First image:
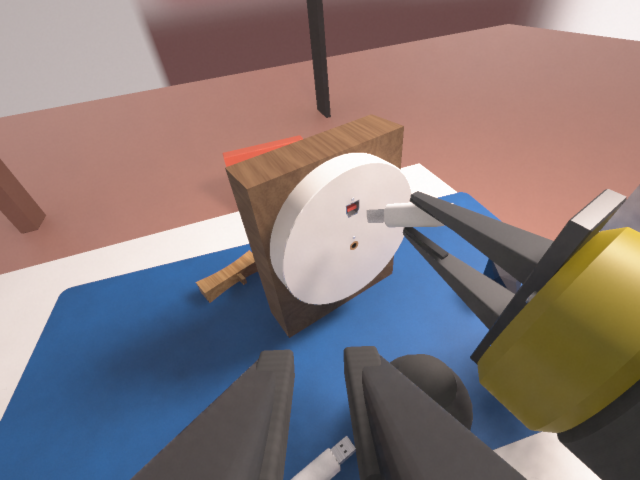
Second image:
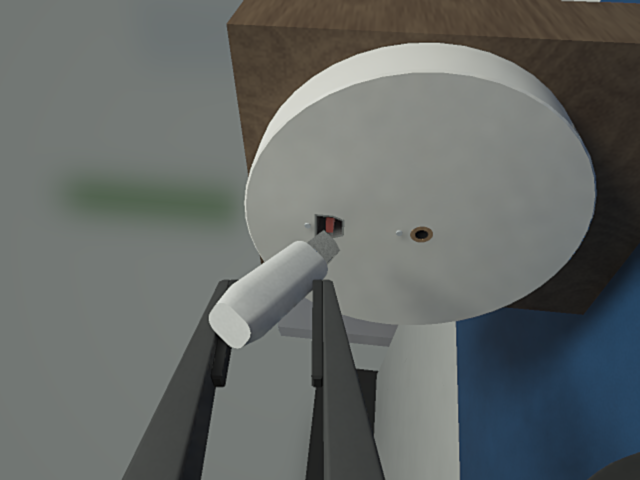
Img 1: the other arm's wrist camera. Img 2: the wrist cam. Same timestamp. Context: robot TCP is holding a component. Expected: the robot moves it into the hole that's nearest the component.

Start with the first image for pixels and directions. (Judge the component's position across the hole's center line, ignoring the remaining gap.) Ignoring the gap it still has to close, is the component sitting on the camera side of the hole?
No

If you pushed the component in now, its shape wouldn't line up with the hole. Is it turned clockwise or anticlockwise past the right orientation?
It's turned clockwise past it.

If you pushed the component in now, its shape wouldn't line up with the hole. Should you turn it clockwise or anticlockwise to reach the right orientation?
Turn it anticlockwise.

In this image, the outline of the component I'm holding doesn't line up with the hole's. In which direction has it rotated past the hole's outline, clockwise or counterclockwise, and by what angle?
Clockwise, 29°.

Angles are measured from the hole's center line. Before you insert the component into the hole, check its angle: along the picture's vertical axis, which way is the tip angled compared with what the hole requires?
Down

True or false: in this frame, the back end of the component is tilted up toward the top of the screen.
True

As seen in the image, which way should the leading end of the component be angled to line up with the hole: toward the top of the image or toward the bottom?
top

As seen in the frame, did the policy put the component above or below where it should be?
Above
